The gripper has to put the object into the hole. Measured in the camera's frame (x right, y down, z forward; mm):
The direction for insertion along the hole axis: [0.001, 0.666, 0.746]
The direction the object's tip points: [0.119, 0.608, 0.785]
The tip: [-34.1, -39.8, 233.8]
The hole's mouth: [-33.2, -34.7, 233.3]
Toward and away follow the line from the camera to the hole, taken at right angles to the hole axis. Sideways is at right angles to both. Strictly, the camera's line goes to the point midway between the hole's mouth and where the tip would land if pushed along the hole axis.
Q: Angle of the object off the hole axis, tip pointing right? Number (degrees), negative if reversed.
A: 7
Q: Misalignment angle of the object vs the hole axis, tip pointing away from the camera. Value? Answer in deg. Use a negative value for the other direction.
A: 3
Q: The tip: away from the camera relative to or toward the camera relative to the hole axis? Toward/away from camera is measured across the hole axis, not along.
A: Away
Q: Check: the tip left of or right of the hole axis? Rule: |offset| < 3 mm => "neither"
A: neither
